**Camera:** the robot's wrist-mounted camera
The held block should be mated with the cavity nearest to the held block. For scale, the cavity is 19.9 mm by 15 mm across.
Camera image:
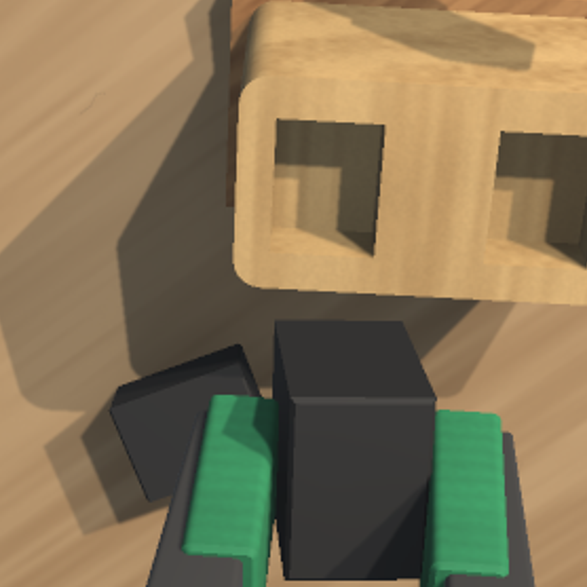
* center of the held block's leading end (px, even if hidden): (334, 402)
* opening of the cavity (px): (326, 190)
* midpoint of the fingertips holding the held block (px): (351, 461)
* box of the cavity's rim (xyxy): [269, 118, 385, 258]
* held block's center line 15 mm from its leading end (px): (349, 458)
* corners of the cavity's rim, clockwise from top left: (276, 118), (385, 124), (374, 258), (269, 252)
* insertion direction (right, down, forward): [0.01, -0.54, 0.84]
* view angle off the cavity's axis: 22 deg
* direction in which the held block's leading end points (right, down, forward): [-0.07, -0.40, 0.92]
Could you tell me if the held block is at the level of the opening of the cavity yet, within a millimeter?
no
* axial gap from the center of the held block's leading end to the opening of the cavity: 68.8 mm
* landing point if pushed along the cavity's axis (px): (330, 154)
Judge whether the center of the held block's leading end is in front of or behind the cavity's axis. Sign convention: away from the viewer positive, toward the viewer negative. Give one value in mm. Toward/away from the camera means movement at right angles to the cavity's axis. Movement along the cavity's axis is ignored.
-5.2
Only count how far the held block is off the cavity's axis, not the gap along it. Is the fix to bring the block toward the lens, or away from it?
Away from the lens, 5.2 mm.
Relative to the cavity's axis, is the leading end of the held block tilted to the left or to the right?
left
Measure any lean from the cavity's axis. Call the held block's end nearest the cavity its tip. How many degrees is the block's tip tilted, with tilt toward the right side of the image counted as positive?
-5°
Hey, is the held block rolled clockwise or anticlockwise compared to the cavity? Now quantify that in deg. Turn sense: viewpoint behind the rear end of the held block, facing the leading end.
anticlockwise, 1 deg
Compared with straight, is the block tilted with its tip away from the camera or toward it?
It's tilted with its tip away from the camera.
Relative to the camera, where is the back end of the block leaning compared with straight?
Toward the camera
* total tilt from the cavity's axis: 11 deg
